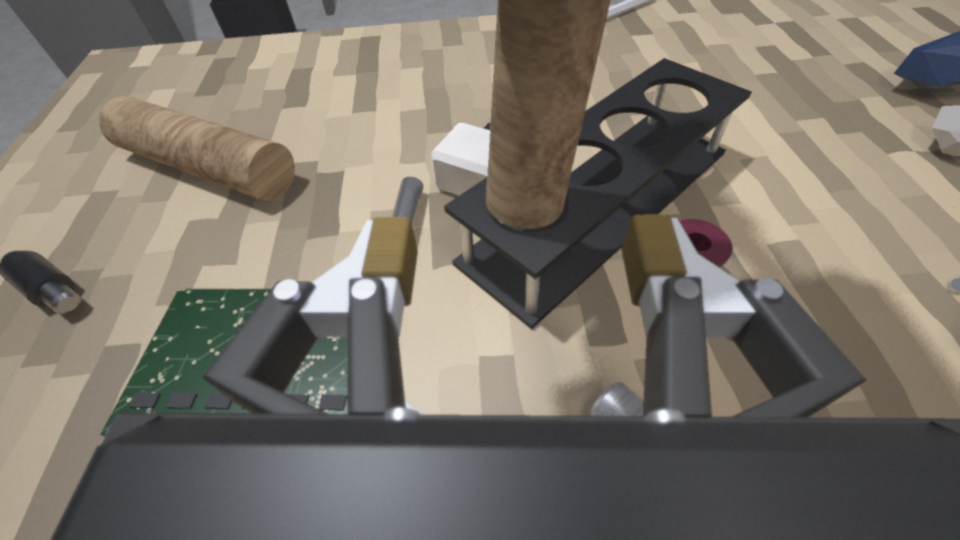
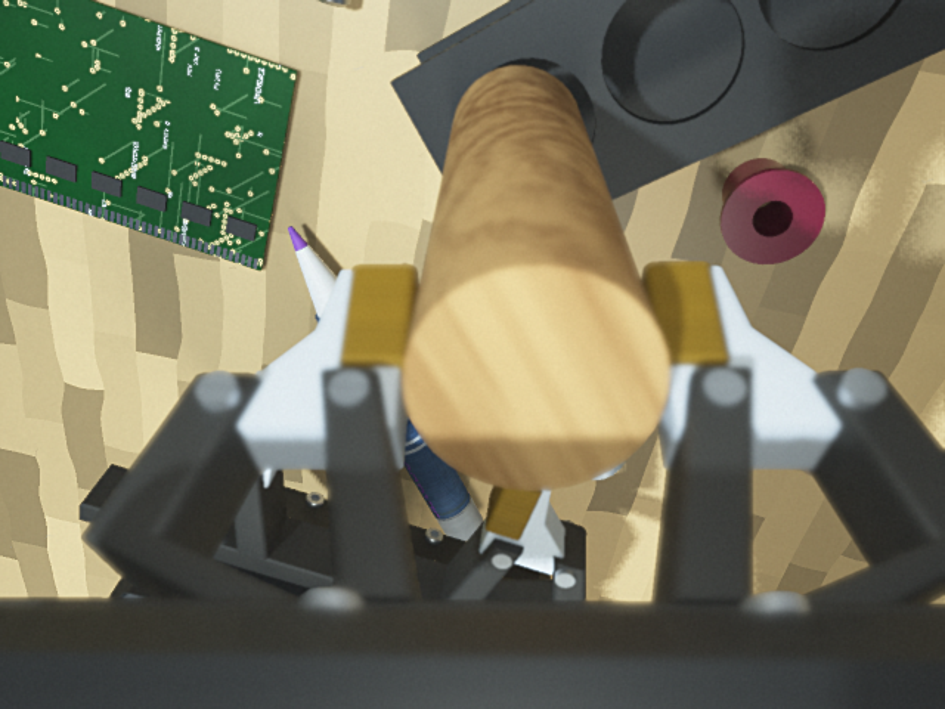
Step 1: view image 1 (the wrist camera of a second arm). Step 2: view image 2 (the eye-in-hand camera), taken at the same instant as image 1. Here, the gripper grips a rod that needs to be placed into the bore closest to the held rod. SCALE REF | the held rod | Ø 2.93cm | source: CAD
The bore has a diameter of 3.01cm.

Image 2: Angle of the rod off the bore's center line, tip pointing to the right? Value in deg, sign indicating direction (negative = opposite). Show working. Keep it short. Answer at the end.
Tip at (516, 132)
50 mm back along its center line: (522, 208)
If it were straight, that would be at (496, 210)
The difference has a component of 24.6 px to the right
At about 5.78 px/mm, that's 24.6 / 5.78 = 4.3 mm
Its back end leans asin(4.3 / 50) = 5° that way, so its tip points to the left
So: -5
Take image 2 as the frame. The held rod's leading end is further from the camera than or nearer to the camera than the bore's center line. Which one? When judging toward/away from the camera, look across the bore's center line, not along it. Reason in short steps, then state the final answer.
Image 2: tip at (516, 132), bore at (529, 126)
Image 1: tip at (524, 201), bore at (530, 203)
Let g be the gap along the axis, d the offset away from image 2's camera, and s the offset to the right in image 2
s ≈ -2.4 mm
In image 2 it looks 1.9 mm out along the axis: 0.26 g + 0.97 d + 0.02 s = 1.9
In image 1 it looks 0.7 mm out along the axis: 0.72 g - 0.68 d + 0.11 s = 0.7
Solving: g = 2.6 mm, d = 1.3 mm
So: further
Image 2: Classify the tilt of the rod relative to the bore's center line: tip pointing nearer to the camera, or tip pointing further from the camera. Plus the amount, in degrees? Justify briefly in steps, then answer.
If it were straight, the rod would be seen about 16° from end-on
It's seen about 15° from end-on
Its back end leans 16 - 15 = 1° nearer to the camera, so its tip points further from the camera
So: 1° further
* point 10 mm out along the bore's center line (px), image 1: (531, 183)
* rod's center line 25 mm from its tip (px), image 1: (532, 145)
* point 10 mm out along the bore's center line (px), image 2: (526, 138)
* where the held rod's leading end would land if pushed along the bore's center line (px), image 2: (517, 129)
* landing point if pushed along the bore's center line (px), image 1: (524, 206)
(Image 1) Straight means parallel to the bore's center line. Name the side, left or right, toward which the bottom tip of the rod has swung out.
left
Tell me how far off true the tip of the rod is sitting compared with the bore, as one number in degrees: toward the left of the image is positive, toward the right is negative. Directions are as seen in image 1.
5°
